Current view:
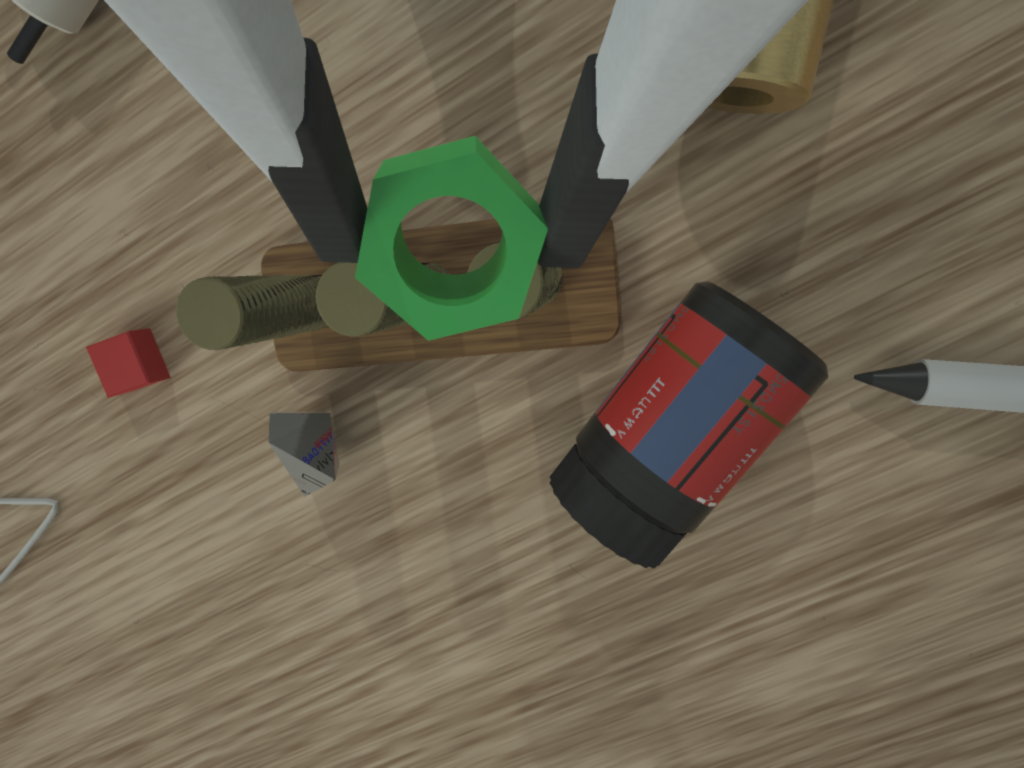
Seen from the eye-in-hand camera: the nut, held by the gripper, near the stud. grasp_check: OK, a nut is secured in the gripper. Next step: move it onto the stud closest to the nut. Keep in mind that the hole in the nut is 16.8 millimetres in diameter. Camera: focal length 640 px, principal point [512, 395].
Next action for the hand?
Swing the nut's rear end 11 degrees left and 20 degrees up in the image, pivoting on its leading end. Move the nut 5.7 mm right and 9.5 mm down in the image. Then slide it straight on.
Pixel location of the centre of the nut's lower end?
[452, 226]
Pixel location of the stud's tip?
[504, 282]
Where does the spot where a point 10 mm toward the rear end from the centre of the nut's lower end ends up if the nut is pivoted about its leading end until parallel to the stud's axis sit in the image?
[437, 222]
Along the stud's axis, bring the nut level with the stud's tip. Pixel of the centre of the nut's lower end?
[474, 232]
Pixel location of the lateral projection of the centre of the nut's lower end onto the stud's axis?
[486, 285]
